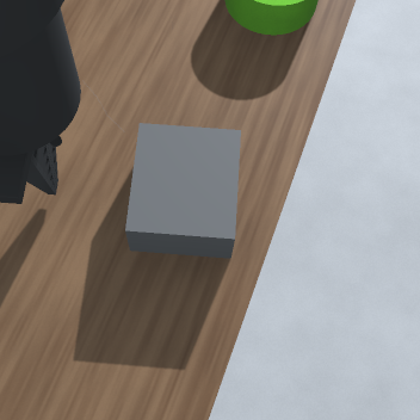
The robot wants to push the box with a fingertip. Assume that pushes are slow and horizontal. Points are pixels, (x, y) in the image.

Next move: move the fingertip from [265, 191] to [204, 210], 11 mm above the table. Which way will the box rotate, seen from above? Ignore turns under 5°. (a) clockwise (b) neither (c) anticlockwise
a

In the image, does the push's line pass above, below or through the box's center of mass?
Below it

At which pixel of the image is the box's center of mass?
[185, 190]

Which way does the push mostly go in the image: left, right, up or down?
left
